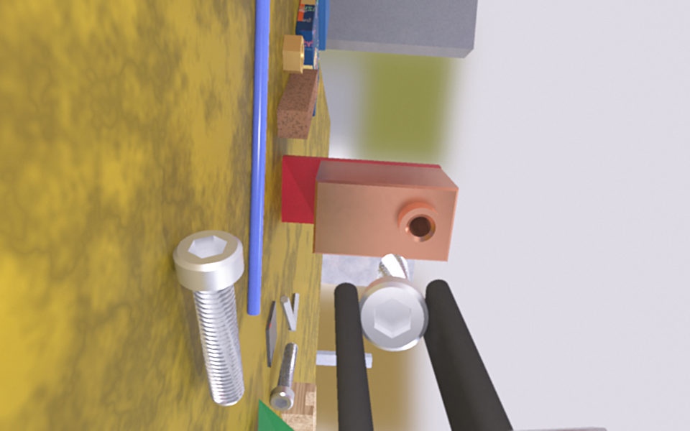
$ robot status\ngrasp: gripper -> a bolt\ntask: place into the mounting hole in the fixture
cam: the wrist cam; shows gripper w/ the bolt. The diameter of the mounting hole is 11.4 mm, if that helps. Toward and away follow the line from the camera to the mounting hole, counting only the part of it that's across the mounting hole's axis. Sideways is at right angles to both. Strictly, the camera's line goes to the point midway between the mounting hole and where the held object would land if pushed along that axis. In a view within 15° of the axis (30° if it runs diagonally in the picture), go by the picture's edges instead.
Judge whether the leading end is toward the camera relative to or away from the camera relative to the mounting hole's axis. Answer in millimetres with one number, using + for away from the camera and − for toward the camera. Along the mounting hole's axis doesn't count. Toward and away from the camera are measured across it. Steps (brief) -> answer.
Leading end at (393, 267), mounting hole at (420, 228)
Gap along the axis ≈ 74.1 mm
Pushed straight in, it lands at (378, 202)
Its miss has a component of 37.9 px toward the camera
Scale that way ≈ 1.85 px/mm
Offset = 37.9 / 1.85 = 20.5 mm
So: -20.5

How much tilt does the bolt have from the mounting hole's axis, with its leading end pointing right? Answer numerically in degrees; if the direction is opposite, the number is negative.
+1

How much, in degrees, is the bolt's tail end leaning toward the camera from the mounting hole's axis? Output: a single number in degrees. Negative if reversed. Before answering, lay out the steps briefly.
Leading end at (393, 267)
50 mm back along its center line: (392, 312)
If it were straight, that would be at (414, 364)
The difference has a component of 51.0 px toward the camera
At about 3.77 px/mm, that's 51.0 / 3.77 = 13.5 mm
Its tail end leans asin(13.5 / 50) = 16° that way, so its leading end points away from the camera
So: +16
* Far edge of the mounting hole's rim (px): (423, 237)
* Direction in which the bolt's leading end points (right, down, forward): [0.12, -0.08, 0.99]
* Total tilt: 16 deg
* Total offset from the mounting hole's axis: 25.9 mm
